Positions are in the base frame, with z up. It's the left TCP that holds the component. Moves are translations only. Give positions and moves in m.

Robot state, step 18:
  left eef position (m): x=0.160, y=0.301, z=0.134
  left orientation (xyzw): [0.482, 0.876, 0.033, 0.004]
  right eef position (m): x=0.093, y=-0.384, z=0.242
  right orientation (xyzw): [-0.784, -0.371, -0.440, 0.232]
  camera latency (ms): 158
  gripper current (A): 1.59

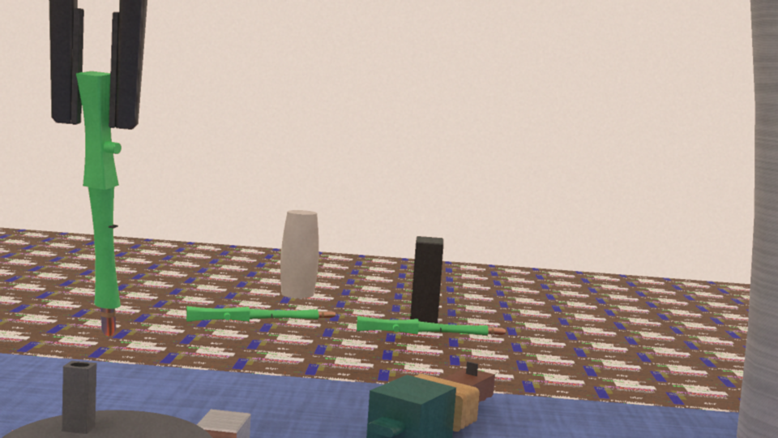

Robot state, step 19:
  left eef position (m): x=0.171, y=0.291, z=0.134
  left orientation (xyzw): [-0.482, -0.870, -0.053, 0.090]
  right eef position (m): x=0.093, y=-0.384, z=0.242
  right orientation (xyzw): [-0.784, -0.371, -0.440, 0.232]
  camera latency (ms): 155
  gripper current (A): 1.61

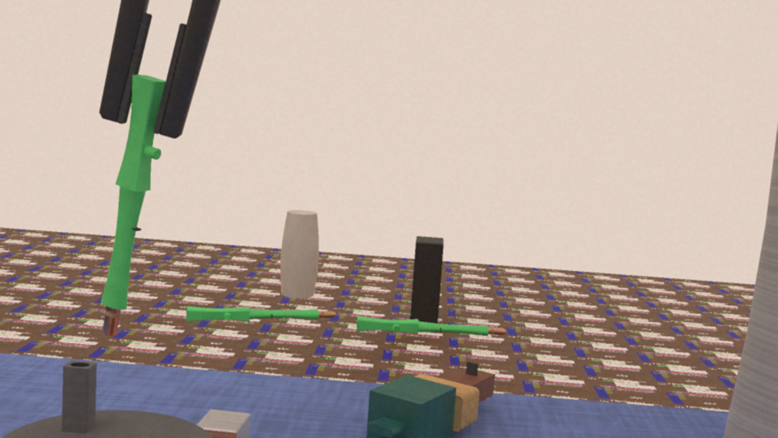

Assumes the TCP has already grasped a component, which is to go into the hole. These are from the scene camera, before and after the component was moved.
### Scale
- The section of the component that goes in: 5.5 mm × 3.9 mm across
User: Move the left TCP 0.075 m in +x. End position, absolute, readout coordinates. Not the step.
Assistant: x=0.246, y=0.291, z=0.134
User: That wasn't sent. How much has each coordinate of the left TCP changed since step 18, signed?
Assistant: x=0.011, y=-0.010, z=0.000
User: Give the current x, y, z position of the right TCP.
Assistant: x=0.093, y=-0.384, z=0.242
